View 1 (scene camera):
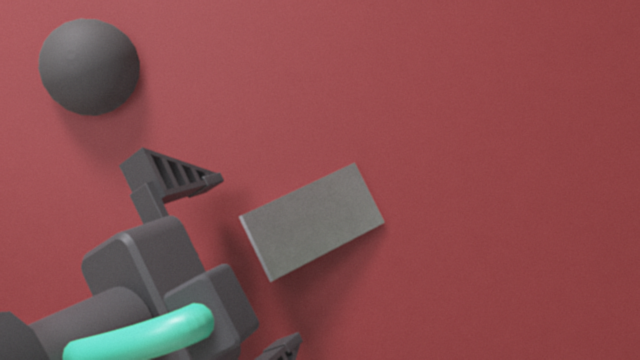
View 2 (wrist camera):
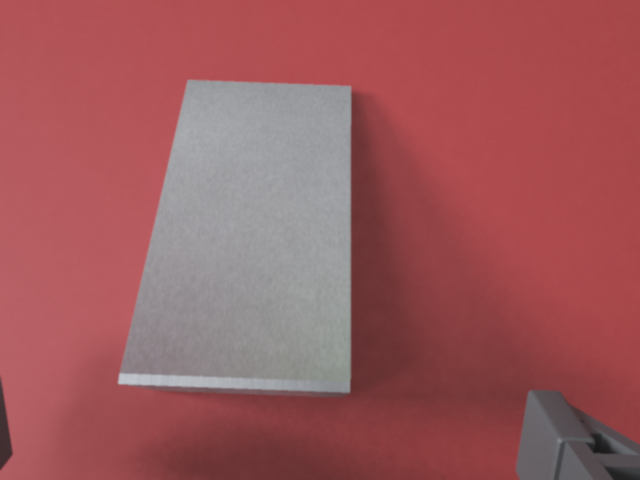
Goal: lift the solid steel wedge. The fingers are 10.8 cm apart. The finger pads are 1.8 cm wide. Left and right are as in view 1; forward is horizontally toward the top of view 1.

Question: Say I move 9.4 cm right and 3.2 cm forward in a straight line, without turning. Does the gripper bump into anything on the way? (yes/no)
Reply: no
